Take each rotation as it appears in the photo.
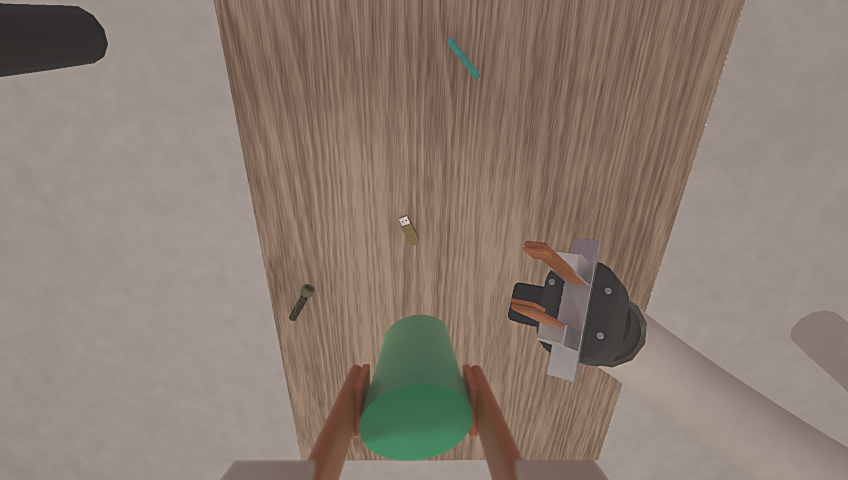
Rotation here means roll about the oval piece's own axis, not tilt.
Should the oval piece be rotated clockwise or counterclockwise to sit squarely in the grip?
clockwise
